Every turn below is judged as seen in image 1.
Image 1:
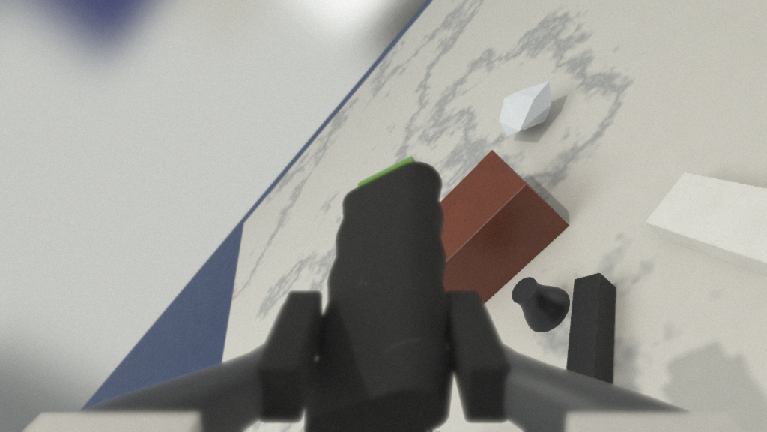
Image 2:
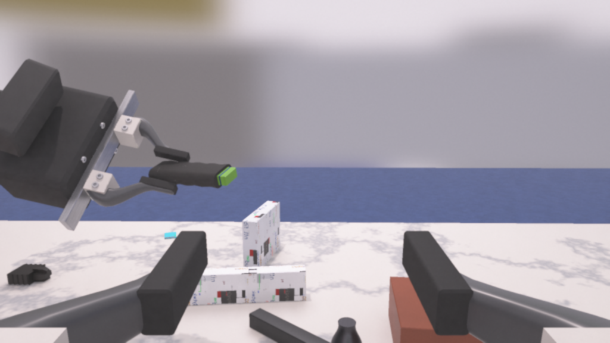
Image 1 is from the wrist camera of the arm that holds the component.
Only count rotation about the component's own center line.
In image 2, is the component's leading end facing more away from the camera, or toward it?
toward
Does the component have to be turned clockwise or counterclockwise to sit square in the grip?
clockwise
